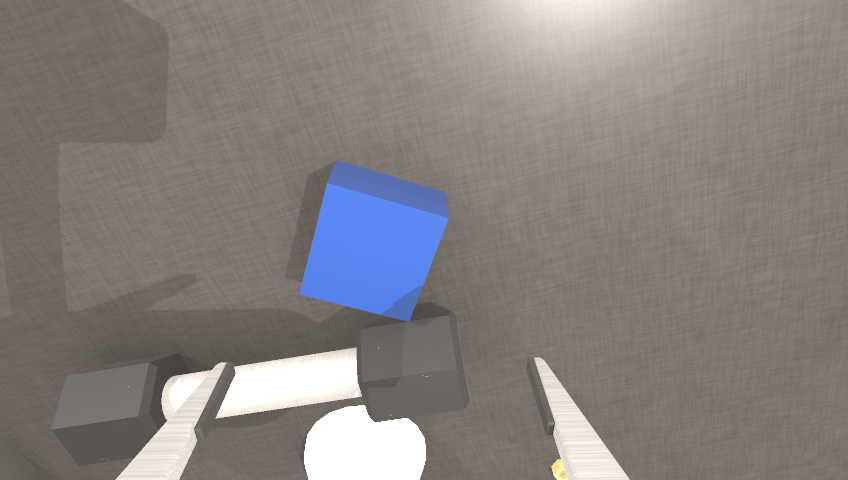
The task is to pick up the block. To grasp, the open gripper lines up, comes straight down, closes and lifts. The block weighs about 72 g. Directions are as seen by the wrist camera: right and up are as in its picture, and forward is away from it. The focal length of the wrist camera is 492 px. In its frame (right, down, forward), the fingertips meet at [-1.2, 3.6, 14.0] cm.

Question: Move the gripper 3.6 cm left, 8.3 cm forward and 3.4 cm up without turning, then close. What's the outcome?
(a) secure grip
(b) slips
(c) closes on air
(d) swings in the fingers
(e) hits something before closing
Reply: e

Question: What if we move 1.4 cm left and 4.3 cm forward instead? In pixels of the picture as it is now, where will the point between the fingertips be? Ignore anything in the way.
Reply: [353, 335]

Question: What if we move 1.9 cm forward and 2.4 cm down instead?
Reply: [386, 423]

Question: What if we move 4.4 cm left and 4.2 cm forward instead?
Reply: [272, 335]

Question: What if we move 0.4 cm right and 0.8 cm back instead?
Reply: [395, 372]
